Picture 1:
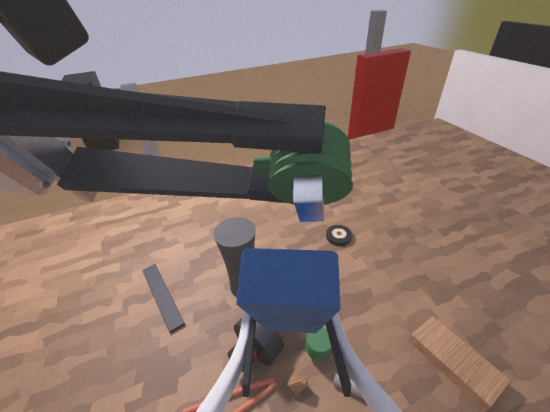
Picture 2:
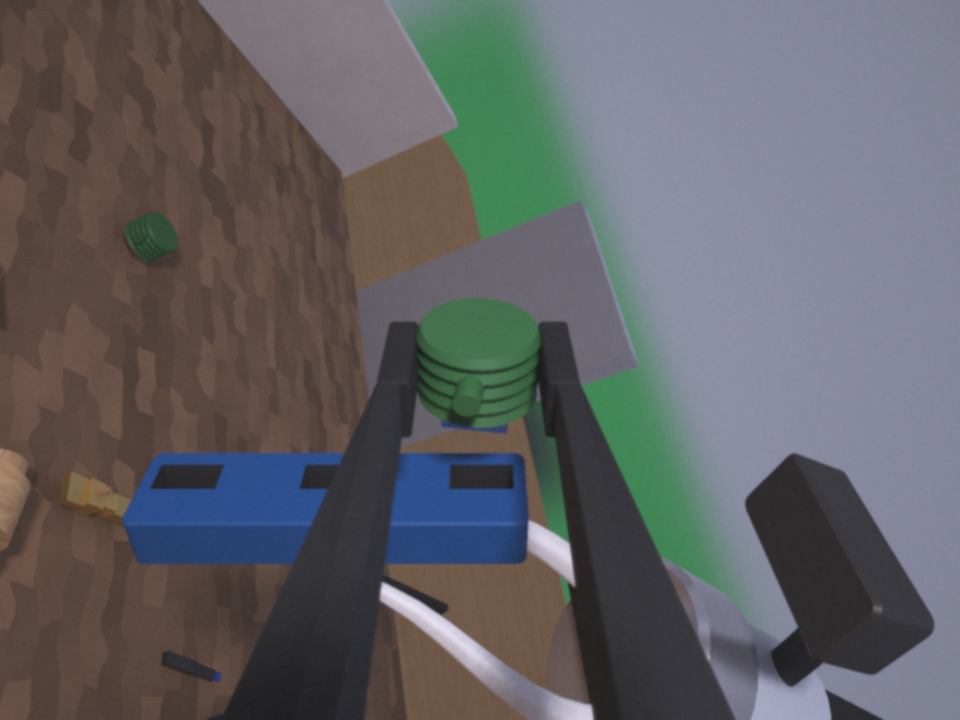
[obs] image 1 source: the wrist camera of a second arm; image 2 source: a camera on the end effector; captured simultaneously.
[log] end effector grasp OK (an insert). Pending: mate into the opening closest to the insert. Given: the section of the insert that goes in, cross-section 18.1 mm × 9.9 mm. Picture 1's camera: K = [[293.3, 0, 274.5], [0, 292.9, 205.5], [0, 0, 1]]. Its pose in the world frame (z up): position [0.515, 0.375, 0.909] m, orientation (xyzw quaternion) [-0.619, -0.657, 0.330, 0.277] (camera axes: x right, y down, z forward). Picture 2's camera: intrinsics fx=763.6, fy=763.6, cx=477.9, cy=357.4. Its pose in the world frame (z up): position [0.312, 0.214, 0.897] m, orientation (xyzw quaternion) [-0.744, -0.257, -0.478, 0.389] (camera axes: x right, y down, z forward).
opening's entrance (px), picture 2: [481, 476]

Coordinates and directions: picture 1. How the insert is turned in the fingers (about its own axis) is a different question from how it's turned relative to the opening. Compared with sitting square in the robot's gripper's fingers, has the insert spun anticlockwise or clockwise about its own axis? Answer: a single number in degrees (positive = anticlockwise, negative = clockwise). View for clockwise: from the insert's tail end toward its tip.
-7.4

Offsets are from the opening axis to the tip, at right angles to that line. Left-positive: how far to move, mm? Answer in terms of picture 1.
2.9 mm

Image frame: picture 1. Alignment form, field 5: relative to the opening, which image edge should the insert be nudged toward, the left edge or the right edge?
Left edge

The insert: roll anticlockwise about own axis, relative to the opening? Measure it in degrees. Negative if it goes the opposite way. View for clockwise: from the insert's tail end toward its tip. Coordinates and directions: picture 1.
-7.4
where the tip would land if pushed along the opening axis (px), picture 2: [476, 469]

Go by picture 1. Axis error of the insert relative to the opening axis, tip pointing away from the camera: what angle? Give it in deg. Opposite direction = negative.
1.5

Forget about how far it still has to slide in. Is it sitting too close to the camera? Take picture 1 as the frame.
No

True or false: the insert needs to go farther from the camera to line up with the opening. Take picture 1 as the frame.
False
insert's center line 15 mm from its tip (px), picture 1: [309, 177]
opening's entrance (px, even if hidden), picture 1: [301, 261]
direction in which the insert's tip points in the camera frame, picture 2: [-0.03, 0.82, 0.57]
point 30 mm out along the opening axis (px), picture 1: [302, 183]
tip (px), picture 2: [476, 419]
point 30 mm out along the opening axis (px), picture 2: [481, 393]
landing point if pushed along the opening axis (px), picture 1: [309, 262]
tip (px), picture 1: [309, 212]
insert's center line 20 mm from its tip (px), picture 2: [478, 360]

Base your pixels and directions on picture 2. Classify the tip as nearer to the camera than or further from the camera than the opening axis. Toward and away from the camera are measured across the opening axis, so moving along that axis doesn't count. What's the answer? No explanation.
further
